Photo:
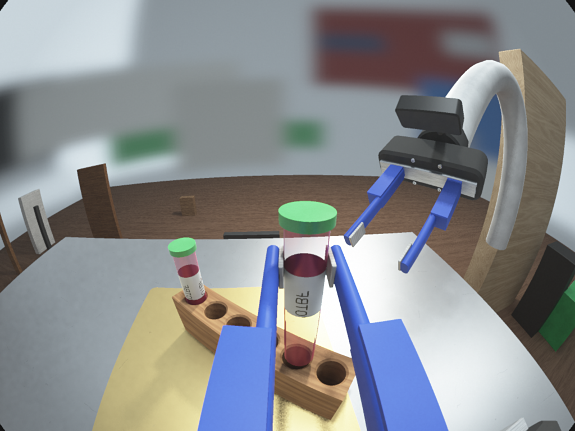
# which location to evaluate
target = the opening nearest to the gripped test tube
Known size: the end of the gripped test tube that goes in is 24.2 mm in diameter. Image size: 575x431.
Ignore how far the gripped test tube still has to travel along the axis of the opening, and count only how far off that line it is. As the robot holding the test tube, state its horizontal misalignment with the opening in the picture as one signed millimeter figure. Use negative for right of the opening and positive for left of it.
-2 mm
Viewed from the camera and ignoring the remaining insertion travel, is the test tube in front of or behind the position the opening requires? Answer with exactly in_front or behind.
in_front
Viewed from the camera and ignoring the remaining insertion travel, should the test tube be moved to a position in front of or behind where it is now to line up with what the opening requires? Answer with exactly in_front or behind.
behind
